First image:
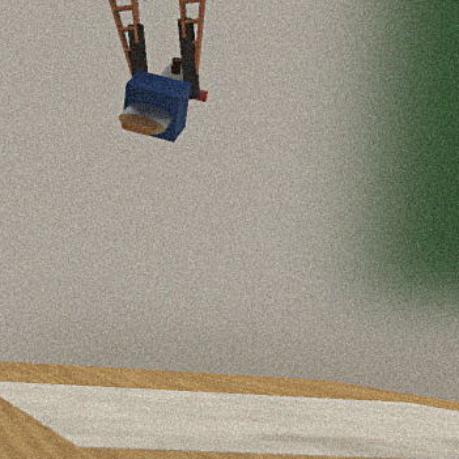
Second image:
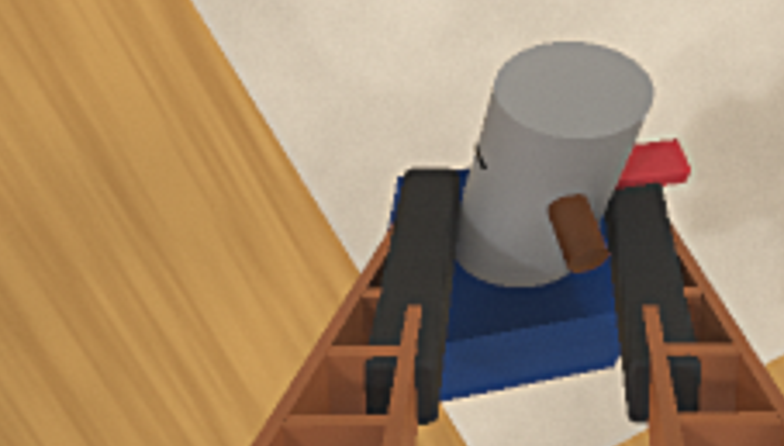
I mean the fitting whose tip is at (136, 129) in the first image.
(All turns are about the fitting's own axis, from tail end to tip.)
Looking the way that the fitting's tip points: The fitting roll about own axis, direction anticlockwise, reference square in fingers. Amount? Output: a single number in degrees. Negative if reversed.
17.0
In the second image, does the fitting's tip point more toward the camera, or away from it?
Away
